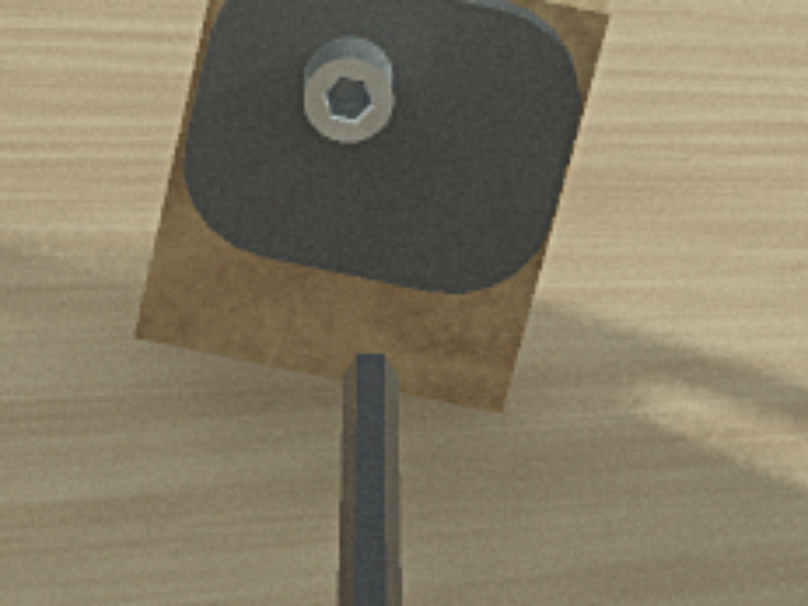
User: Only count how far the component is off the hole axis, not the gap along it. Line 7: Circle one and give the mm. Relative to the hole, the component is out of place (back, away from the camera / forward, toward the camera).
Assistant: Forward, toward the camera, 1.4 mm

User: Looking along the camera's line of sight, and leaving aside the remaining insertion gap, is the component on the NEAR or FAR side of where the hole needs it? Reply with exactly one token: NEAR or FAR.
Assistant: NEAR

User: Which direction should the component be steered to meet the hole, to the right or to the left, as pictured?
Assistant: It should be steered to the left.

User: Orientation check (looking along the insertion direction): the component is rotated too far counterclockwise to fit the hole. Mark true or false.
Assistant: True

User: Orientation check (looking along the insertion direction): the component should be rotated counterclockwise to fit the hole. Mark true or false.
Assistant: False
